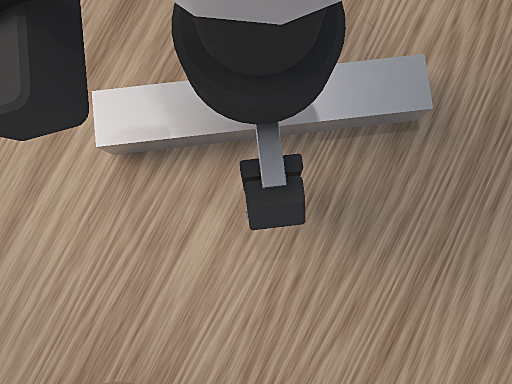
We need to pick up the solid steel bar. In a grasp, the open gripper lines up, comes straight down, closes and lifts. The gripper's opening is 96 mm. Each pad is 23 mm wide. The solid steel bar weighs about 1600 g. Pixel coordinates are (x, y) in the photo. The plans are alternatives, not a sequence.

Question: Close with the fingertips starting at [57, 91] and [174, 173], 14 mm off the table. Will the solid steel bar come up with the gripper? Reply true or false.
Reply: false

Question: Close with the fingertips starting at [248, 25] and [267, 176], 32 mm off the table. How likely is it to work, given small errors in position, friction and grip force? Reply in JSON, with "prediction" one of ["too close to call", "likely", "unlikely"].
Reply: {"prediction": "unlikely"}
